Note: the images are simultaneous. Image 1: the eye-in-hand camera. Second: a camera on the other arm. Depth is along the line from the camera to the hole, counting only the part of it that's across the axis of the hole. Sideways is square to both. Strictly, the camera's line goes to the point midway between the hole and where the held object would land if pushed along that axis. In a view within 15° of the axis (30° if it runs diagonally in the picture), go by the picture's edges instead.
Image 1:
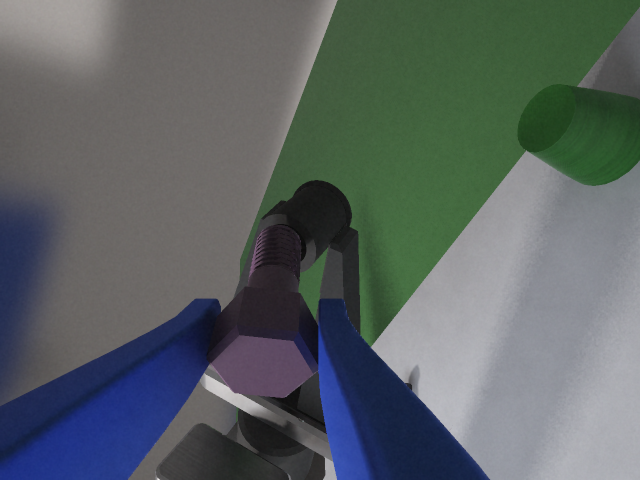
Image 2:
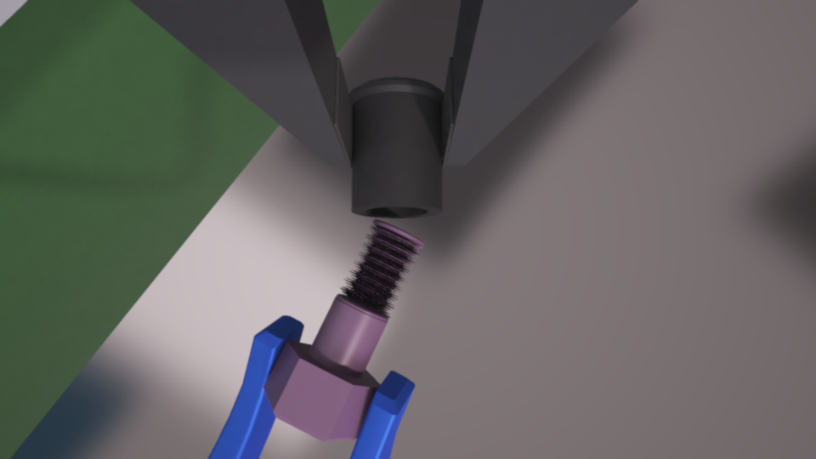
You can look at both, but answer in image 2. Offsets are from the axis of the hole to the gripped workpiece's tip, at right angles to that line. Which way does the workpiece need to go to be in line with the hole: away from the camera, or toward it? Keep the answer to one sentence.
It needs to go toward the camera.
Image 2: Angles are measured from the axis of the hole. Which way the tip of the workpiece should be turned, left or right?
It should be turned to the left.
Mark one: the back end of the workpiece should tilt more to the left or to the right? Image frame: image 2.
right
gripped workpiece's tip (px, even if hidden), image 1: (279, 242)
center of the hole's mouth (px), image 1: (286, 244)
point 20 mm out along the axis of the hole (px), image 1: (256, 272)
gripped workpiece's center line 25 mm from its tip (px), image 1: (272, 290)
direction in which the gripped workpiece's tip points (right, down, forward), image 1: [0.00, -0.56, 0.83]
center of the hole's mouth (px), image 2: (397, 211)
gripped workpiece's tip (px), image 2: (399, 231)
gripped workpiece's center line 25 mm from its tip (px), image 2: (358, 315)
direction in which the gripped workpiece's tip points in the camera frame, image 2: [0.43, -0.90, 0.10]
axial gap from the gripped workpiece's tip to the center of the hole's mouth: 4.8 mm
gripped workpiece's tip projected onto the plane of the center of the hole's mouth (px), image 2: (399, 213)
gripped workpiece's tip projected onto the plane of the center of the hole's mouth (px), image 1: (285, 236)
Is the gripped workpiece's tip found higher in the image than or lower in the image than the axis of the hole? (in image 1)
higher
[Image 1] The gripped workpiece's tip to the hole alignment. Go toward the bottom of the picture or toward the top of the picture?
down
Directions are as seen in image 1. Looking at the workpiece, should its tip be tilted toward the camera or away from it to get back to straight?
toward
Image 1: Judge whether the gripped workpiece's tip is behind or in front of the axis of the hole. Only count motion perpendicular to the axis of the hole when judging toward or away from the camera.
in front
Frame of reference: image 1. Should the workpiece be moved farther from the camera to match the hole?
Yes
